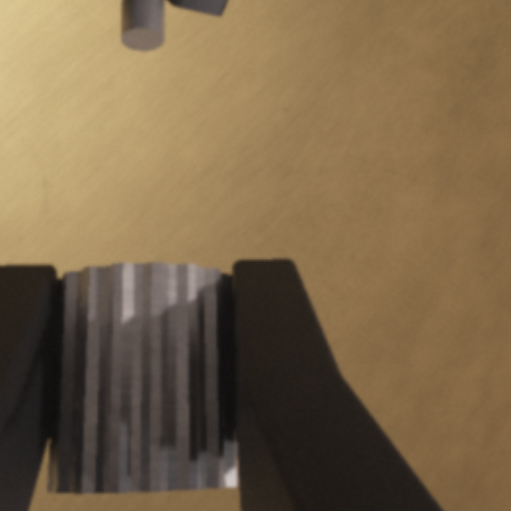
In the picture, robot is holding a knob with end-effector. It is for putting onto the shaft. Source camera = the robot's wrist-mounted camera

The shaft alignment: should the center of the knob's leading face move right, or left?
left
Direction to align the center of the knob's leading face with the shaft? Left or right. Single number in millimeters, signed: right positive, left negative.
-0.7
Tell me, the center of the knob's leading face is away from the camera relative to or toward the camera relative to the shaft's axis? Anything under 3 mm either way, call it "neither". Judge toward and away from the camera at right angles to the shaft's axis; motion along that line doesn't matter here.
away
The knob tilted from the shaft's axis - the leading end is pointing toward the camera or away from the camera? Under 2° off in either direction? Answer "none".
toward
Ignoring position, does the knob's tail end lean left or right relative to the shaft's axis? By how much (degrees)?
0°
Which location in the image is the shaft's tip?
(142, 40)
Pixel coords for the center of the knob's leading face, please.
(146, 280)
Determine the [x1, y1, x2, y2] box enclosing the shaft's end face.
[120, 28, 164, 51]
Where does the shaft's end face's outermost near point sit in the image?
(142, 28)
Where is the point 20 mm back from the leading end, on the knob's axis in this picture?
(144, 453)
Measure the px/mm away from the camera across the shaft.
4.0
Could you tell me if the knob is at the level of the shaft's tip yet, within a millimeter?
no
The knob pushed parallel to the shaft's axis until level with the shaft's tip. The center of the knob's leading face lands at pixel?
(147, 68)
